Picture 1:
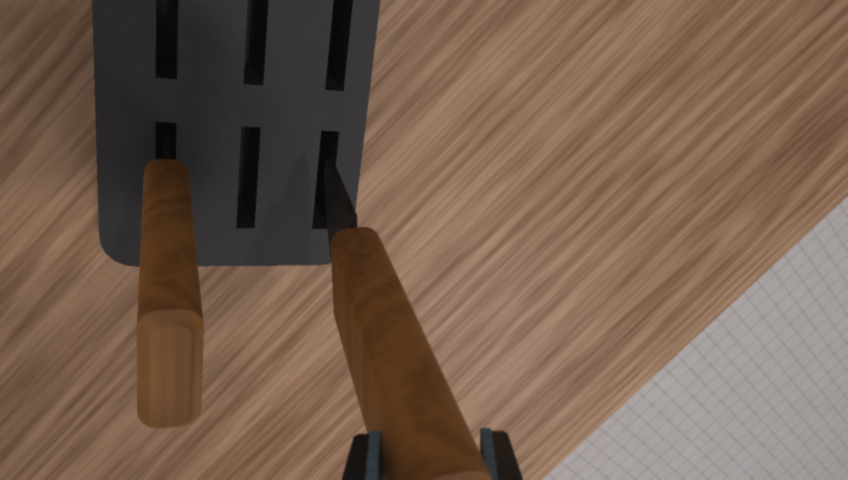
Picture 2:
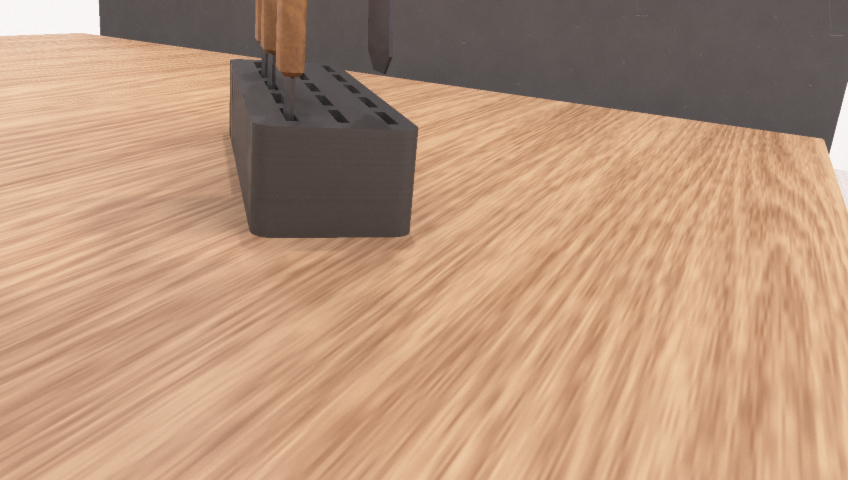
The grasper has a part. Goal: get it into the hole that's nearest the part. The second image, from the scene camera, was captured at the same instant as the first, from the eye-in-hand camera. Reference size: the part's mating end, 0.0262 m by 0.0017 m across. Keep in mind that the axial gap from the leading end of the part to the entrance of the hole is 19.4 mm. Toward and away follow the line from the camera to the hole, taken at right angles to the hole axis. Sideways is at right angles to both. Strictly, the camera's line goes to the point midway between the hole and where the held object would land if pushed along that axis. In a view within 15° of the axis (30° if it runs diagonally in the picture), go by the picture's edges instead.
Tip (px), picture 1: (326, 196)
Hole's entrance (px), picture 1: (325, 181)
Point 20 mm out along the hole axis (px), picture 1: (339, 208)
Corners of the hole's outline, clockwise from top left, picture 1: (321, 130), (339, 131), (329, 229), (311, 229)
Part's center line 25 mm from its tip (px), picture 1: (342, 237)
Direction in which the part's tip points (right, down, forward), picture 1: [-0.25, -0.43, 0.87]
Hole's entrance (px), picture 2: (386, 117)
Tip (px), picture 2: (379, 72)
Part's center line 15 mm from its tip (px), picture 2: (380, 36)
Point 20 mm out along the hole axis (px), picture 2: (389, 72)
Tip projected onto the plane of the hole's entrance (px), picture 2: (376, 116)
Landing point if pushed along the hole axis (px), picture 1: (313, 170)

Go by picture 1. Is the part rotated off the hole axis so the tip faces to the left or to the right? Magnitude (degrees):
3° right

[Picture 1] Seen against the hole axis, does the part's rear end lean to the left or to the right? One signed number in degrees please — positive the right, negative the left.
-3

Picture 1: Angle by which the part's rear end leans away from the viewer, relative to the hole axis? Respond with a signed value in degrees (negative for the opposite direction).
-1

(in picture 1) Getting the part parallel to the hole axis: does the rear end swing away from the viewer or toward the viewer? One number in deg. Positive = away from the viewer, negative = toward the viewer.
1

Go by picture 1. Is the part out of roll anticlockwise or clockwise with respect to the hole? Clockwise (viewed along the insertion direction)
Anticlockwise

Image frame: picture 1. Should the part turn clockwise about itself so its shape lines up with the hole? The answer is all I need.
Yes

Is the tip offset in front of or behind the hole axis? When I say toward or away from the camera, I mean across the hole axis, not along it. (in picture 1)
In front

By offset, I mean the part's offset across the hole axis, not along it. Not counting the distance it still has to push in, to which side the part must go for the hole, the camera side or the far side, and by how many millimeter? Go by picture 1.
To the far side, 4.6 mm.

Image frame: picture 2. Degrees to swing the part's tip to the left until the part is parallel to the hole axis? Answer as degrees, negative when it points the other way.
3

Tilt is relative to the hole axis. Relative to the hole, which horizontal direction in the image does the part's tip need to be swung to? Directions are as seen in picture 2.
Left

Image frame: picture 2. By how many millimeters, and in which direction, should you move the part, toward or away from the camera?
2.3 mm toward the camera

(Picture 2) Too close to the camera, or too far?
Too far.
